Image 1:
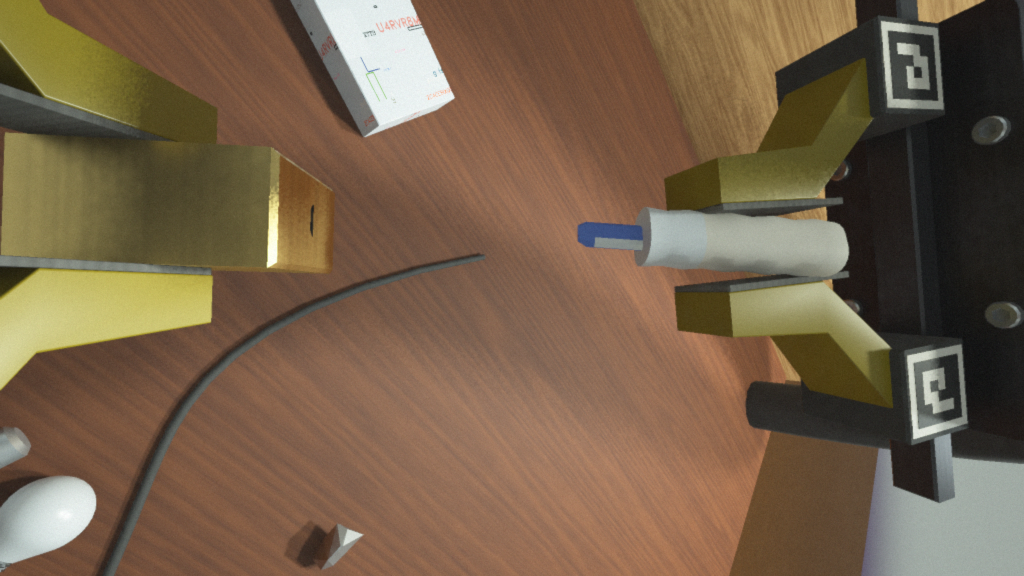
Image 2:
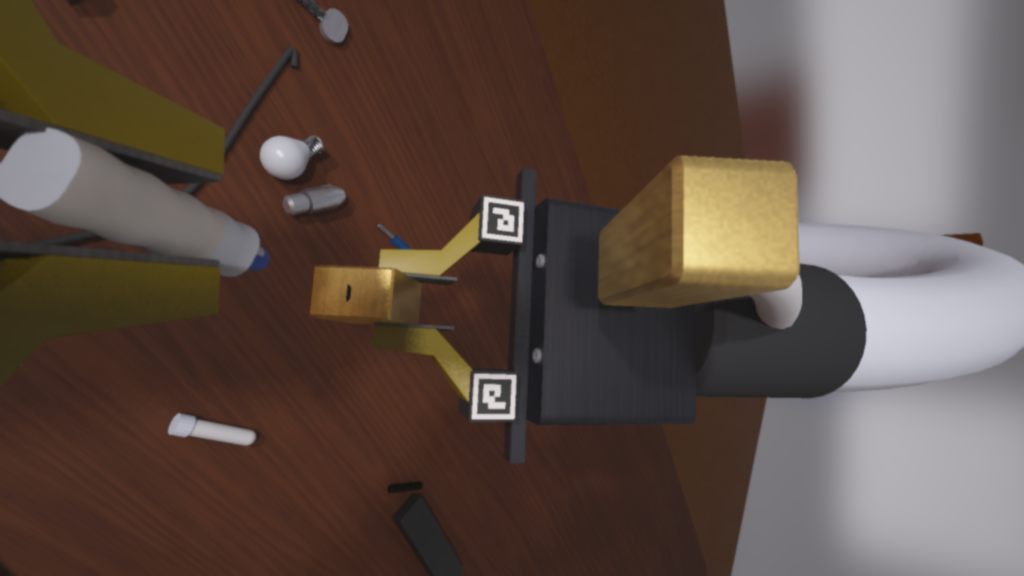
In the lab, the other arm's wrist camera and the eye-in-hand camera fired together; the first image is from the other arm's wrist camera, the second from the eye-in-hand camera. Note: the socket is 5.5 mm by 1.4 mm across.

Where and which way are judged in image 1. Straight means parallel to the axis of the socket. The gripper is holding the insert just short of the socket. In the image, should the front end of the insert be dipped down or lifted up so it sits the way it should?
down
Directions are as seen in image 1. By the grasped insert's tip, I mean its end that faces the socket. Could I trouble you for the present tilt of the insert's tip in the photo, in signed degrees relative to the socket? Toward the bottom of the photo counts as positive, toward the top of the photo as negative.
-2°
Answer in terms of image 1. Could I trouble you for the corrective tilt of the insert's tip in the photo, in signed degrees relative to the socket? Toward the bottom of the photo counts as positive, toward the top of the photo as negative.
+2°
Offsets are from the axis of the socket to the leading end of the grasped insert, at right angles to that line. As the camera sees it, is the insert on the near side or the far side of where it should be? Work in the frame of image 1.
the near side
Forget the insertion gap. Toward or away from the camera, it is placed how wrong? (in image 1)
Too much toward the camera
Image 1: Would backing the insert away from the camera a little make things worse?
No
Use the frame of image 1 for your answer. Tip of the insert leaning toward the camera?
No
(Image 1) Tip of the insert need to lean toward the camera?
Yes
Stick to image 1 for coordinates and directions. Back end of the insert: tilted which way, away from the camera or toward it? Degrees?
Toward the camera, 3°
